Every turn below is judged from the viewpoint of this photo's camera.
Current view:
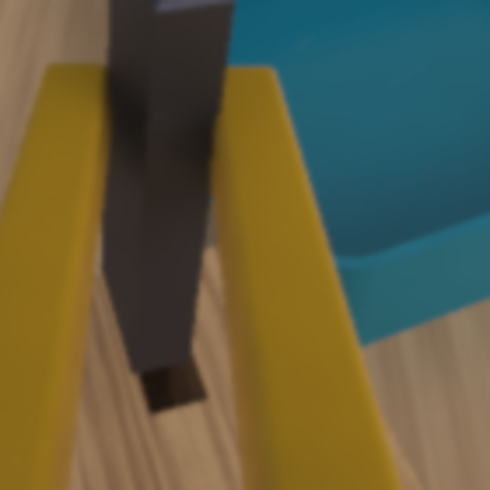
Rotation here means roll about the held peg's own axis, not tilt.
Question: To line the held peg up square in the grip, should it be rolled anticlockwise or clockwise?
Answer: clockwise
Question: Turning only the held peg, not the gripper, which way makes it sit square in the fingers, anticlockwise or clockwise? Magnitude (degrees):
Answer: 17 degrees clockwise
